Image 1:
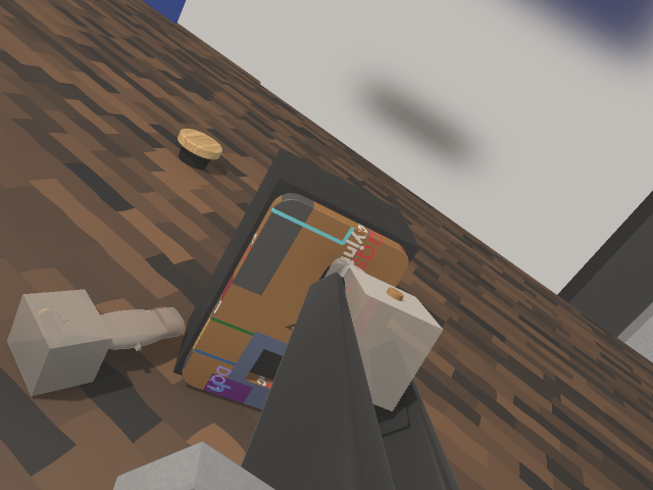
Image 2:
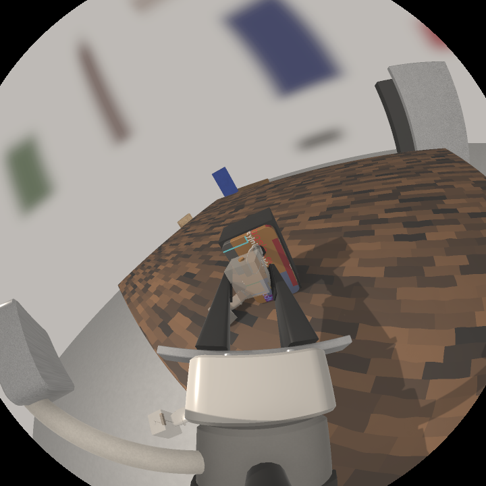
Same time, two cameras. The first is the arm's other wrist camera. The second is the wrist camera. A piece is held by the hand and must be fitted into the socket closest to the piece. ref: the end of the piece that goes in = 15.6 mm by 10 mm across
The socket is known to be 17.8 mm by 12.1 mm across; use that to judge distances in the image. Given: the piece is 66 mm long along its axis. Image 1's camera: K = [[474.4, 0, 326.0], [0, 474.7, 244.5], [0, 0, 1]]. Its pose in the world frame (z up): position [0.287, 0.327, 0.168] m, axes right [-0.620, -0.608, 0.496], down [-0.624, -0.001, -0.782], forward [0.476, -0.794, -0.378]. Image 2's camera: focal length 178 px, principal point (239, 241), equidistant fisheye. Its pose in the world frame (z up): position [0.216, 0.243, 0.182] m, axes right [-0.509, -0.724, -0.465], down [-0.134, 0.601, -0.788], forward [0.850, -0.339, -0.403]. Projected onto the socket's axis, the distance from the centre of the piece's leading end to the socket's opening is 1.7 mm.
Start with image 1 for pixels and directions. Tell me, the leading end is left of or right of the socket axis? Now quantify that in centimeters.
right, 0.2 cm
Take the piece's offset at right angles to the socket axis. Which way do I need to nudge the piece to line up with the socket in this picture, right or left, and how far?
Left, 2 mm
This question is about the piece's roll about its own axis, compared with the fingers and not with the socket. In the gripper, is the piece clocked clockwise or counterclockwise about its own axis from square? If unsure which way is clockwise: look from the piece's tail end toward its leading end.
counterclockwise
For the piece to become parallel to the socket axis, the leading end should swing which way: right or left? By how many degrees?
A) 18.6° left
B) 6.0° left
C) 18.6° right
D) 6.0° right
D
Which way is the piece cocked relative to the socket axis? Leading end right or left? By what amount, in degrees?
left, 6.0°
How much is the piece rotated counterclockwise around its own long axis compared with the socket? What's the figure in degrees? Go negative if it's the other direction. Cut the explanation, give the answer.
+0.2
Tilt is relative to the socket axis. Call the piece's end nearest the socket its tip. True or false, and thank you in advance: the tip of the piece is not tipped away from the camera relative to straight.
False
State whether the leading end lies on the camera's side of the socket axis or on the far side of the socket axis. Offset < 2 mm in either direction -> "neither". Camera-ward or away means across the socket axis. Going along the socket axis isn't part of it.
camera's side
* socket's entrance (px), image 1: (334, 281)
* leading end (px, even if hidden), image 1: (338, 274)
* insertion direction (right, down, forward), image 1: [-0.08, -0.47, 0.88]
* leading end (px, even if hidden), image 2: (257, 250)
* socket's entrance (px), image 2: (259, 252)
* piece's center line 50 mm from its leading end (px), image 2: (250, 272)
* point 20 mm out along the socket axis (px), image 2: (260, 262)
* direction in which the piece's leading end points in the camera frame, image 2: [0.21, -0.33, 0.92]
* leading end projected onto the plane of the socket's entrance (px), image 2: (257, 249)
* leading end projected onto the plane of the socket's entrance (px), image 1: (338, 271)
